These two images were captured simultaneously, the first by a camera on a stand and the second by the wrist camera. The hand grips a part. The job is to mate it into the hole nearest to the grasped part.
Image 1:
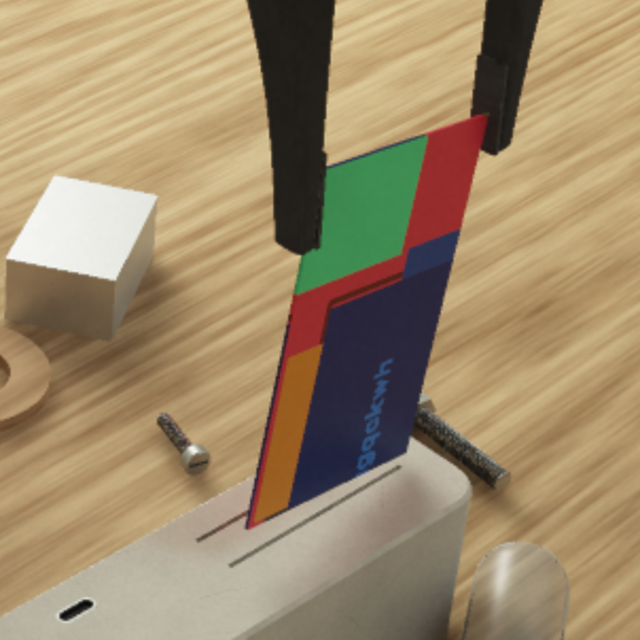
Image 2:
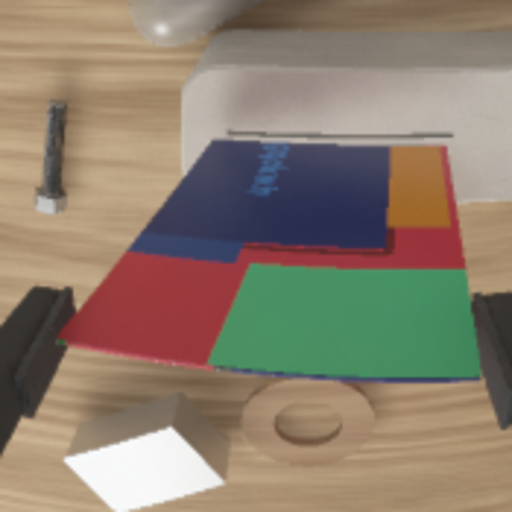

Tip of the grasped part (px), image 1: [328, 490]
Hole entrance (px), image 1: [317, 514]
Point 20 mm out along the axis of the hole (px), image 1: [326, 443]
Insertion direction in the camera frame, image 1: [-0.03, 0.86, 0.51]
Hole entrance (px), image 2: [341, 136]
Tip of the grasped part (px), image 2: [328, 145]
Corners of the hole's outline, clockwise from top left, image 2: [230, 130], [449, 132], [449, 137], [230, 135]
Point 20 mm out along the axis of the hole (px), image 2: [345, 167]
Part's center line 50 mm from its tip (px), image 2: [298, 245]
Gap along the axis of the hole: 0.50 cm
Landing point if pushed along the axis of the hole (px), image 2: [327, 138]
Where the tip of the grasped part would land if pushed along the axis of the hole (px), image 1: [326, 507]

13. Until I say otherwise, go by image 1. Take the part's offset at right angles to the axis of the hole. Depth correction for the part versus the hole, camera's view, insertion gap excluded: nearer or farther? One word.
nearer

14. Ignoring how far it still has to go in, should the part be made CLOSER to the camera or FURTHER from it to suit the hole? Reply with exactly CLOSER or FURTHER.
CLOSER

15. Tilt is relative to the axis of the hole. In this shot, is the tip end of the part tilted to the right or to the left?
It's tilted to the left.

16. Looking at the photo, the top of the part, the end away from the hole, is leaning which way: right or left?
right

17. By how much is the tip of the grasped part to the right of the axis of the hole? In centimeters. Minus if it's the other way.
0.16

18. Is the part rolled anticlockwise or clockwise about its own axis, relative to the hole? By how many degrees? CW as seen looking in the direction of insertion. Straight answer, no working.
Anticlockwise, 2 degrees

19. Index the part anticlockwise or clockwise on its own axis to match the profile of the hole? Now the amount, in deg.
Clockwise, 2 degrees

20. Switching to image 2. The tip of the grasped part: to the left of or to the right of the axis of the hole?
Left

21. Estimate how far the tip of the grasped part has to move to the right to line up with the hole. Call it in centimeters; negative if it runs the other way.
0.32
